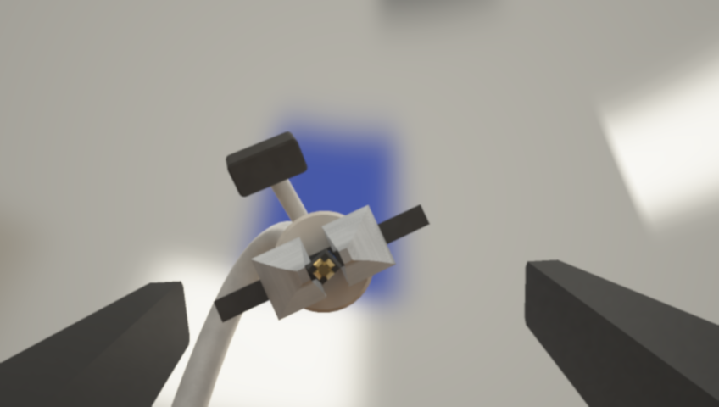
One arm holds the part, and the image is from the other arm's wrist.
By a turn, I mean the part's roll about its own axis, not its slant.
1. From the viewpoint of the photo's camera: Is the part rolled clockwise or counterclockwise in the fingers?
counterclockwise
